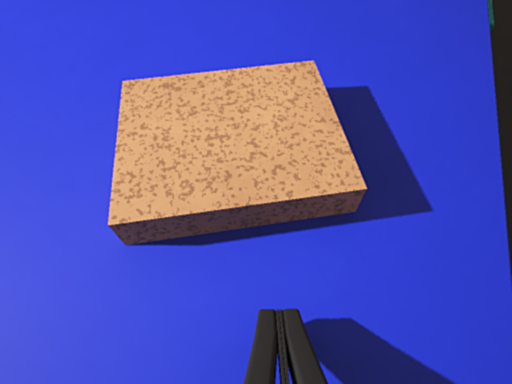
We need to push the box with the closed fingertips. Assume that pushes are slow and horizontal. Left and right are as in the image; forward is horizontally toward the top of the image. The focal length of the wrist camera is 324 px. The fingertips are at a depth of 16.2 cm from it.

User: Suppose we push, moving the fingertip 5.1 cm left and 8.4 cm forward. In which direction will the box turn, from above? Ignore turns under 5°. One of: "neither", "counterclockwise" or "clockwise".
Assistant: clockwise
